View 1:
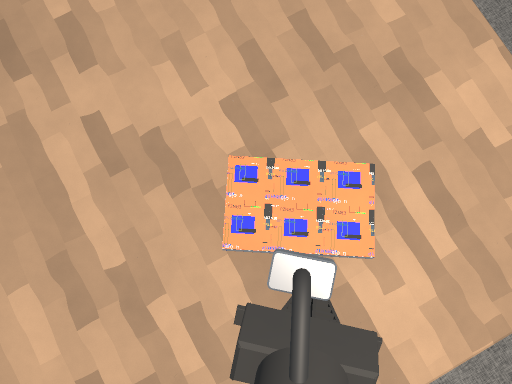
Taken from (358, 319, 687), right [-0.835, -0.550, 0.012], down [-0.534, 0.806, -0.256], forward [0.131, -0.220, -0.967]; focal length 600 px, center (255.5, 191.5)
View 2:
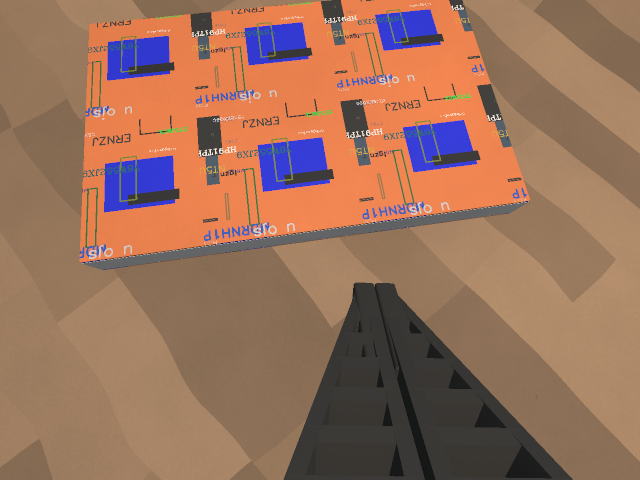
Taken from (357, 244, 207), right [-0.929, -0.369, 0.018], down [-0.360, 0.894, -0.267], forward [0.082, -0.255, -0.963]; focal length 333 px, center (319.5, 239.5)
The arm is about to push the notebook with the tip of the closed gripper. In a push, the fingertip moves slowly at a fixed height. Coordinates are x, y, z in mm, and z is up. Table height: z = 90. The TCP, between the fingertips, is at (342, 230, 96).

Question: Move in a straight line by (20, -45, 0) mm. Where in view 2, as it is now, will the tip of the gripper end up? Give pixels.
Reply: (359, 169)

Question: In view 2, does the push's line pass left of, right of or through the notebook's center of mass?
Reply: Right of it

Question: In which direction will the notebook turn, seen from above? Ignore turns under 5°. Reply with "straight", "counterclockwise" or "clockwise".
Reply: counterclockwise
